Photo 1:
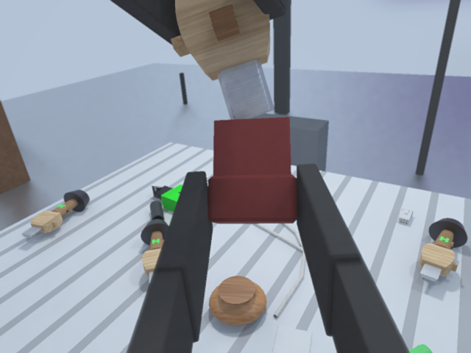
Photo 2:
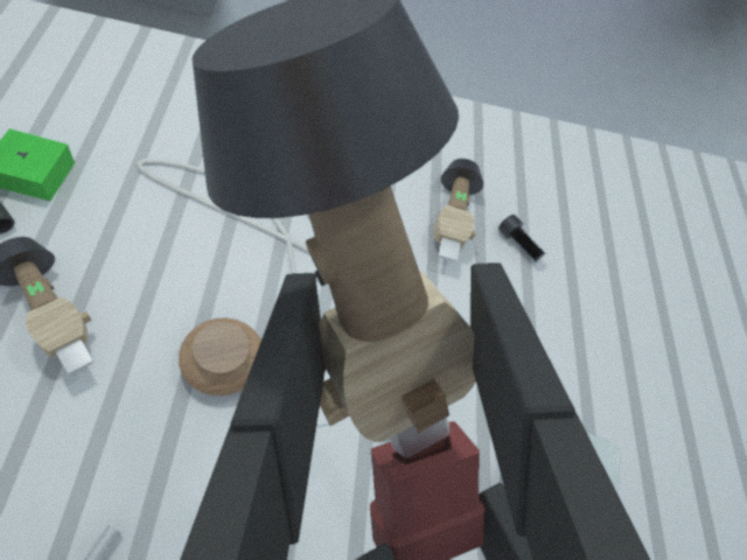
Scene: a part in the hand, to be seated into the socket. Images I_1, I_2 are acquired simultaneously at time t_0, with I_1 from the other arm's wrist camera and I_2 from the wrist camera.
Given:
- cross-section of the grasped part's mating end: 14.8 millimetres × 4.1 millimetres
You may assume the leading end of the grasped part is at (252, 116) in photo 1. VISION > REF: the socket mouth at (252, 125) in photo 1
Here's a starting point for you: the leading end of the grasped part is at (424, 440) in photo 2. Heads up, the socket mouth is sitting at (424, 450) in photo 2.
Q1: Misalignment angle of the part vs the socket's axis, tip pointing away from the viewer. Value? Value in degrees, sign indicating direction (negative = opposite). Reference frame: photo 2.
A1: 18
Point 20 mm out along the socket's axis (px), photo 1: (252, 67)
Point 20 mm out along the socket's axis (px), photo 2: (422, 381)
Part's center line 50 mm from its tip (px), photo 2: (377, 291)
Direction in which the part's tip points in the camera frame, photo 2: [0.23, 0.72, 0.66]
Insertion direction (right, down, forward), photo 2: [0.06, 0.90, 0.43]
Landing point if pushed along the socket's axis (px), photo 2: (424, 450)
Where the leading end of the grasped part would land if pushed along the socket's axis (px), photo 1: (252, 125)

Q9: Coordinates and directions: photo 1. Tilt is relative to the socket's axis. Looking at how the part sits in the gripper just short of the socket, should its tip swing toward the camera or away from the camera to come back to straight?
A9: Its tip should swing 11° toward the camera.
